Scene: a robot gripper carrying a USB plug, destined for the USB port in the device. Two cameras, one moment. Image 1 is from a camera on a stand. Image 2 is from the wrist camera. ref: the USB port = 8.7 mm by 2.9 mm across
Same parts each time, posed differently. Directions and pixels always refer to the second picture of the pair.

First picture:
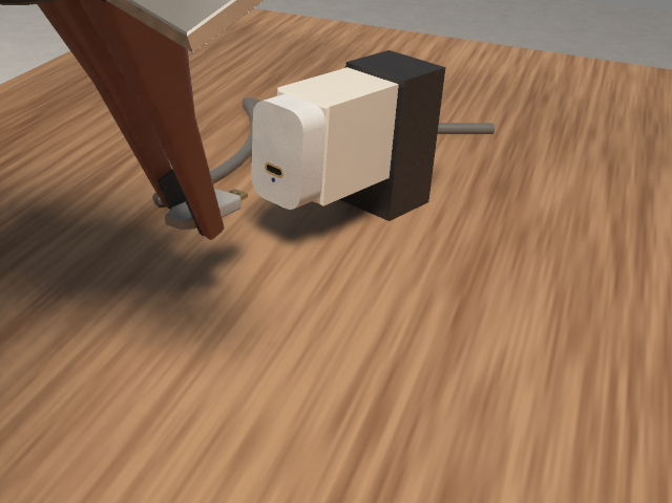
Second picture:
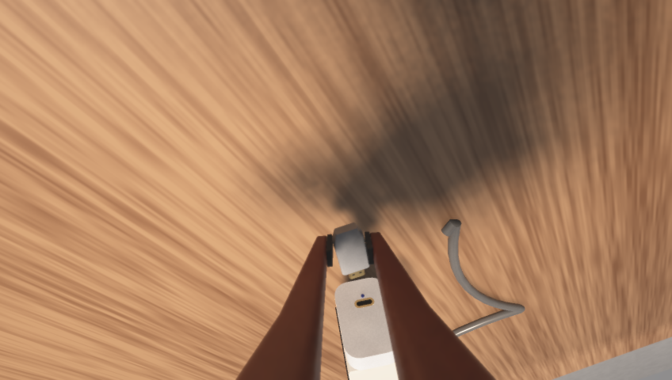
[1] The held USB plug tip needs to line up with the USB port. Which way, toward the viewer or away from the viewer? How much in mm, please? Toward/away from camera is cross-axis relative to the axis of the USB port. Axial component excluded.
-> toward, 3.5 mm
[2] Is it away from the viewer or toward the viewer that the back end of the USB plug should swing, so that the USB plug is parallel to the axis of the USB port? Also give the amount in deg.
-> away, 0.3°
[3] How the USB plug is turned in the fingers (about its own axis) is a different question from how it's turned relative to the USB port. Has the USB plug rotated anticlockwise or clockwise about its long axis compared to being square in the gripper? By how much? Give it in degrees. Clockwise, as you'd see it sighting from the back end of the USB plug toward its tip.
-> anticlockwise, 13.0°
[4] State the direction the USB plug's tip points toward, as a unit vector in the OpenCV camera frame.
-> [0.20, 0.74, 0.64]

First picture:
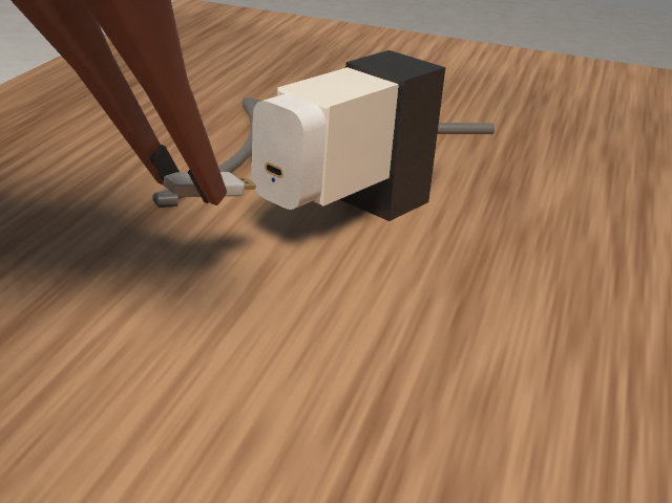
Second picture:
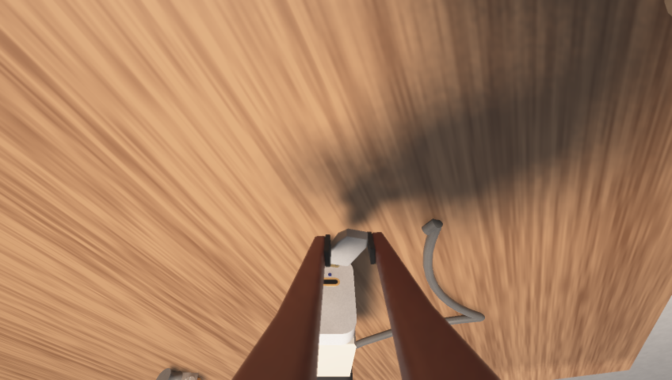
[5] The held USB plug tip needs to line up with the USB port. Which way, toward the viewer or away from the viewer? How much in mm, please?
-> toward, 2.6 mm
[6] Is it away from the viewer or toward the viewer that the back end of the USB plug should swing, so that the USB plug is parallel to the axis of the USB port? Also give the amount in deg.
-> away, 9.2°
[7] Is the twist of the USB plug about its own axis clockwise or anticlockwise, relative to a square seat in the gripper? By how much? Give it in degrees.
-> clockwise, 3.1°
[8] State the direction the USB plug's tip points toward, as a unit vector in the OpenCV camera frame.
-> [-0.31, 0.55, 0.78]
